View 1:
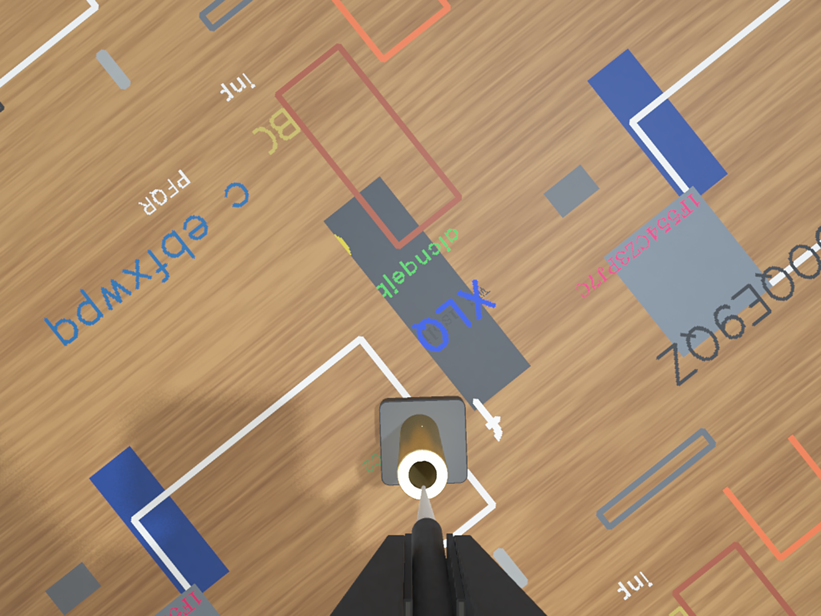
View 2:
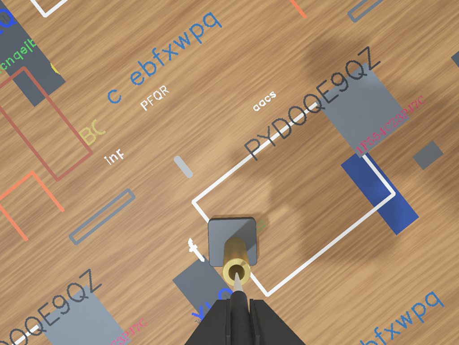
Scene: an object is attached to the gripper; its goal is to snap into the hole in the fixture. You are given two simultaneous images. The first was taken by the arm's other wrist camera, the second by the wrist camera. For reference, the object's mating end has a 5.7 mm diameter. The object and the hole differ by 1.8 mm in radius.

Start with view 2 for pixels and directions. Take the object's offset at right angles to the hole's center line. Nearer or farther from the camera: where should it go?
farther
